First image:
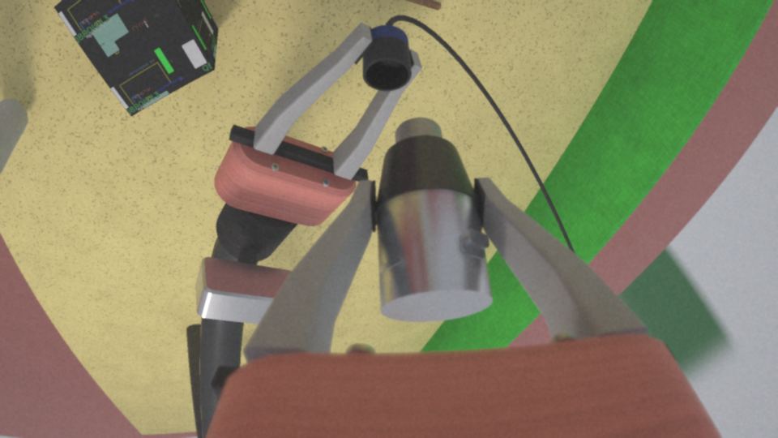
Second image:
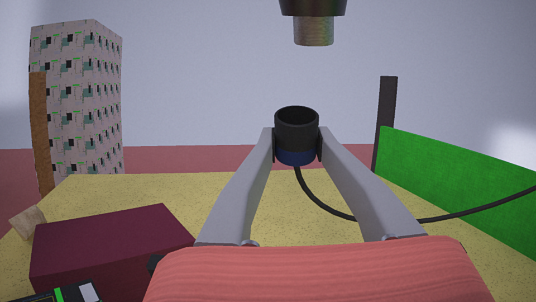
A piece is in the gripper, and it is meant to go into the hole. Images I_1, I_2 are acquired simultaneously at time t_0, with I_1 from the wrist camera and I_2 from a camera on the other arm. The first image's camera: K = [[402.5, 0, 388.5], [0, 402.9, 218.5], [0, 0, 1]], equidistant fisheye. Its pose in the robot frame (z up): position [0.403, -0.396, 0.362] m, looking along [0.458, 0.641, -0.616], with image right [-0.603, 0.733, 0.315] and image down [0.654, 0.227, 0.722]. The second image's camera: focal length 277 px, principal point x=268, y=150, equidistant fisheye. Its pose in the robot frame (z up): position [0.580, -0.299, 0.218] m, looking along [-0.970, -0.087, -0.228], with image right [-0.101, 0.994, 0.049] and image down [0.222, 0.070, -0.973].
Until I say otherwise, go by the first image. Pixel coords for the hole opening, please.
x=387, y=75

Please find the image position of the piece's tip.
x=418, y=132

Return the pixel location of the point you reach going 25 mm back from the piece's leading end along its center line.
x=423, y=182

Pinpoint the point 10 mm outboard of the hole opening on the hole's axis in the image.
x=387, y=91

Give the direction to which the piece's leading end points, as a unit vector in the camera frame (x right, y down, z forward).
[-0.05, -0.88, 0.48]

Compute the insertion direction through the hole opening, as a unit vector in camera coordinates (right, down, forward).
[-0.03, -0.91, 0.41]

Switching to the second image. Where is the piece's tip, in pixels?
x=313, y=43

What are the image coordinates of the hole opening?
x=296, y=114

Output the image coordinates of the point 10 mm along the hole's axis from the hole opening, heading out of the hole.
x=297, y=96

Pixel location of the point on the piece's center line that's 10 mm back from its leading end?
x=313, y=22

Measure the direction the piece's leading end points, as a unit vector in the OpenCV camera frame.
[0.06, 0.85, 0.52]

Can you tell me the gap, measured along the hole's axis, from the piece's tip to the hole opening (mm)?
34.7

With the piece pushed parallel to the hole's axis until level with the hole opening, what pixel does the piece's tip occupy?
x=311, y=107

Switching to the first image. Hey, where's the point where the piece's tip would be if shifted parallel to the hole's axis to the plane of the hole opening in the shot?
x=412, y=72

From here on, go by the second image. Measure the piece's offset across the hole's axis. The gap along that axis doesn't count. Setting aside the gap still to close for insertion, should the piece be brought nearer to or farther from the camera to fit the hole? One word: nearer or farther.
nearer

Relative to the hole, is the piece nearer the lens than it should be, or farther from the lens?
Farther

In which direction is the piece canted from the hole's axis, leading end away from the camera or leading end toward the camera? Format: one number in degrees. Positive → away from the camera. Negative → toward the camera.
-4

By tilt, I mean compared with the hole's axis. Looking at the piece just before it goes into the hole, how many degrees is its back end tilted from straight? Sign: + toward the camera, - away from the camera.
-4°

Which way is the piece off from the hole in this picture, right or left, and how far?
Right, 7.3 mm

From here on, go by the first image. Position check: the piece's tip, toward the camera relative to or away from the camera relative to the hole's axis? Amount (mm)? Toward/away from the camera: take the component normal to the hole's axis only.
0.7 mm toward

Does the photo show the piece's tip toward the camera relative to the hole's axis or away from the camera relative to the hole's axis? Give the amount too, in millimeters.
0.7 mm toward
